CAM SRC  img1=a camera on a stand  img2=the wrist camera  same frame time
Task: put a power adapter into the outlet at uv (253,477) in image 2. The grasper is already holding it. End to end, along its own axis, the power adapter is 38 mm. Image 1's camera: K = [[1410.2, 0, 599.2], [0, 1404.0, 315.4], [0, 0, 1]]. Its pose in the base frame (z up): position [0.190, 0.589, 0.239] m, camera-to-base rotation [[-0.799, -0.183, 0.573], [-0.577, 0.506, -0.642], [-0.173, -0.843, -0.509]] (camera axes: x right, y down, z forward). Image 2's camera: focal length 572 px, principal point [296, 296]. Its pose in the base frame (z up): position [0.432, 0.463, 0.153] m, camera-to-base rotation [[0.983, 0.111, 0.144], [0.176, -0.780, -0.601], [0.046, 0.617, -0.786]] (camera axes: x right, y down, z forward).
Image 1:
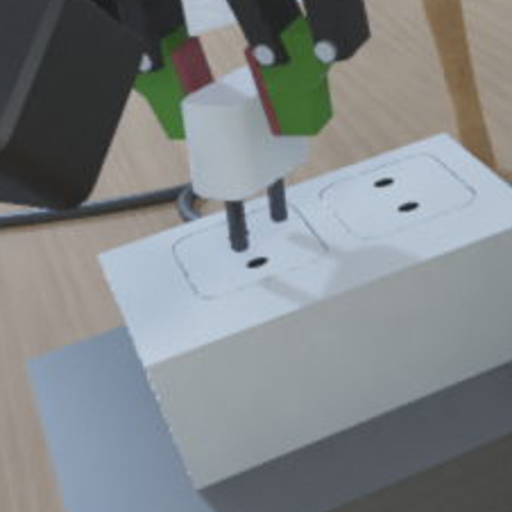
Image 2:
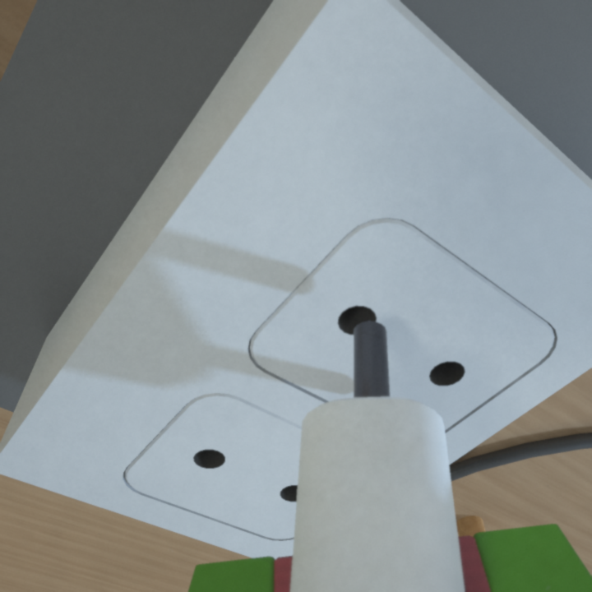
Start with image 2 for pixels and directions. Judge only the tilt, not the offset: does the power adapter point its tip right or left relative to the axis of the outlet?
right
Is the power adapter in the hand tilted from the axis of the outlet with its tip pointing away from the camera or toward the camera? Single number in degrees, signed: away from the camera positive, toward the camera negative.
-8
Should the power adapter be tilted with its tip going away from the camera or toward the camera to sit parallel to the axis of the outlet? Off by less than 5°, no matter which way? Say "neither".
away
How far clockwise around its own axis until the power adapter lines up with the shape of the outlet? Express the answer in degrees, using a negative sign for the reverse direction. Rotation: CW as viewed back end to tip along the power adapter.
-43
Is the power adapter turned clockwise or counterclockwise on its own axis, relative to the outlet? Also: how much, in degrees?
43° clockwise
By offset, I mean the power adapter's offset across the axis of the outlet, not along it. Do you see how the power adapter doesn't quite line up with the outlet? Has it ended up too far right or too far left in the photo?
It's ended up too far right.
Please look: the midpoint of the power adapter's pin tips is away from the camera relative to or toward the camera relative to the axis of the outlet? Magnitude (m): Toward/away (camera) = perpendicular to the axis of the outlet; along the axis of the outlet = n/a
0.0295 m toward
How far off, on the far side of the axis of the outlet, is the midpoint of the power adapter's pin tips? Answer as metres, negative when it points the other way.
-0.0295
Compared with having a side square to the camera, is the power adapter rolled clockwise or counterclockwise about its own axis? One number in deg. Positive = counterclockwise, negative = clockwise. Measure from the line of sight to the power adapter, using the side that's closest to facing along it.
2
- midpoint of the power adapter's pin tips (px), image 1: [260, 234]
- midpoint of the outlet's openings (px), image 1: [395, 194]
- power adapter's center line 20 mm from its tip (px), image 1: [250, 157]
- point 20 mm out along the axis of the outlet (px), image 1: [376, 123]
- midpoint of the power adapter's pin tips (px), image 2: [374, 371]
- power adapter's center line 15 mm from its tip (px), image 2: [377, 466]
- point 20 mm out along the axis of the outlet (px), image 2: [252, 588]
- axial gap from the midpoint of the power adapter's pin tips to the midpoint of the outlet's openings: 0.0041 m
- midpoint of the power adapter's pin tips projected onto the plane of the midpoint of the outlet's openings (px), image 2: [370, 351]
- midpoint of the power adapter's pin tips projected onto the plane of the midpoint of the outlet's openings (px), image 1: [265, 249]
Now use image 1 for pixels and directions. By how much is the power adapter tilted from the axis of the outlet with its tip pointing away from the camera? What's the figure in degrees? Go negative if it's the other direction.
-2
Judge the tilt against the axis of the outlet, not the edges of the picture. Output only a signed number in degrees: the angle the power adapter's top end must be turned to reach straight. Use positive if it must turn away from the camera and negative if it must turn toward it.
-2
